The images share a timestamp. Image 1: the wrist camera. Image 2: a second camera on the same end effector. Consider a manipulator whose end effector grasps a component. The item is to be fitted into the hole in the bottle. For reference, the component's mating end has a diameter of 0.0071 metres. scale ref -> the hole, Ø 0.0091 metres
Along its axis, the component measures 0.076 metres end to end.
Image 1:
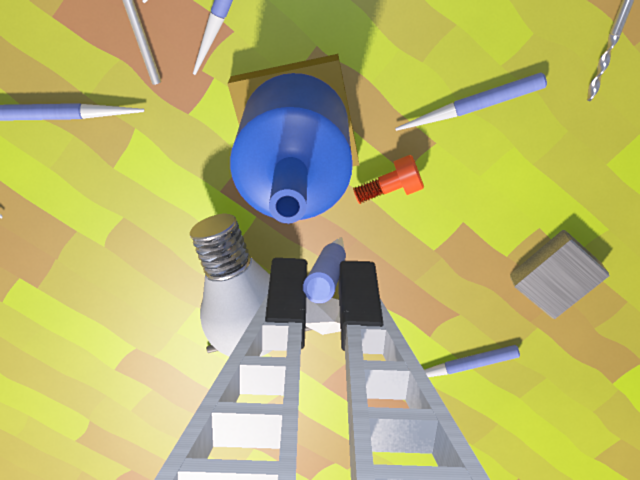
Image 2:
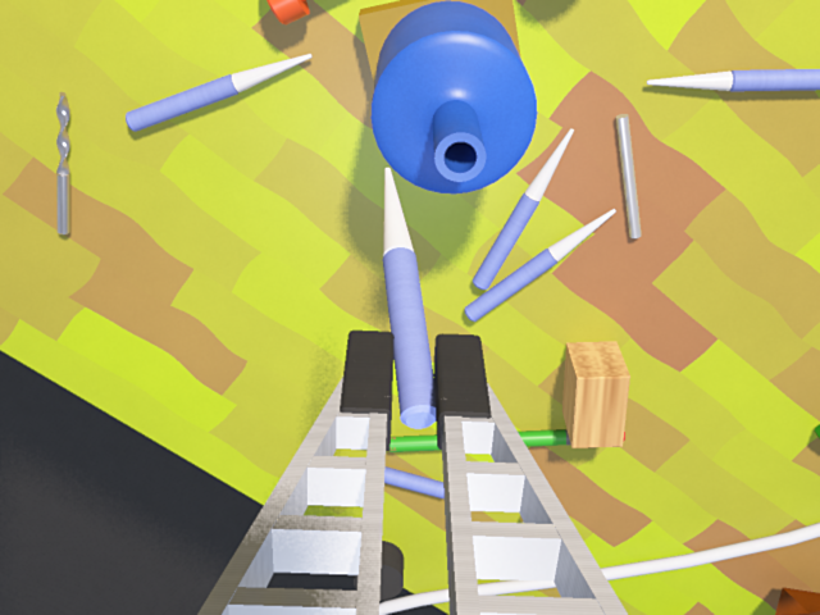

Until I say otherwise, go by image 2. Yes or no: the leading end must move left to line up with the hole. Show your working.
Leading end at (387, 169), hole at (460, 157)
Gap along the axis ≈ 18.9 mm
Pushed straight in, it lands at (389, 145)
Its miss has a component of 70.5 px left
Scale that way ≈ 3.67 px/mm
Offset = 70.5 / 3.67 = 19.2 mm
Answer: No

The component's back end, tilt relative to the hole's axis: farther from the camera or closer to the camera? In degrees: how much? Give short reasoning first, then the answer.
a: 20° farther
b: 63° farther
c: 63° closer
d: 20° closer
If it were straight, the component would be seen about 20° from end-on
It's seen about 40° from end-on
Its back end leans 40 - 20 = 20° farther from the camera, so its leading end points closer to the camera
Answer: a

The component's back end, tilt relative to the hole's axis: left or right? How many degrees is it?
5° right

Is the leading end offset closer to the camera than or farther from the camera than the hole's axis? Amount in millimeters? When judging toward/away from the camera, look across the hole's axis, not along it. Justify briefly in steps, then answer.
Image 2: leading end at (387, 169), hole at (460, 157)
Image 1: leading end at (340, 238), hole at (287, 206)
Let g be the gap along the axis, d the offset away from image 2's camera, and s the offset to the right in image 2
s ≈ -19.2 mm
In image 2 it looks 0.0 mm out along the axis: 0.33 g + 0.94 d + 0.11 s = 0.0
In image 1 it looks 9.5 mm out along the axis: 0.44 g - 0.88 d + 0.14 s = 9.5
Solving: g = 18.9 mm, d = -4.4 mm
Answer: 4.4 mm closer
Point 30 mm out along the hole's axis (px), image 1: (283, 246)
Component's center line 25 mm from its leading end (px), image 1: (335, 251)
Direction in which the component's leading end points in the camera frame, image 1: [0.10, -0.16, 0.98]
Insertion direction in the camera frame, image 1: [0.00, -0.49, 0.87]
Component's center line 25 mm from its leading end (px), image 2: (396, 238)
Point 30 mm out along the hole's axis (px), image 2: (466, 198)
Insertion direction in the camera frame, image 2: [0.00, -0.49, 0.87]
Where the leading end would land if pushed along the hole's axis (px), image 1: (339, 214)

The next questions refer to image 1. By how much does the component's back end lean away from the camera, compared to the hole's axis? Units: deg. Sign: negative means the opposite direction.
-20

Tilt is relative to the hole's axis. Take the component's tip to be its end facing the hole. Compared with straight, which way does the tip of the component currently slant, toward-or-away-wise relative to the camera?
Away from the camera

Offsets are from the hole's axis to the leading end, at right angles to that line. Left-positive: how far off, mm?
-19.5 mm

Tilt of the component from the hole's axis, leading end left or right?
Right

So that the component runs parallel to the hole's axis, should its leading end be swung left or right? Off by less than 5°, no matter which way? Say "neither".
Left
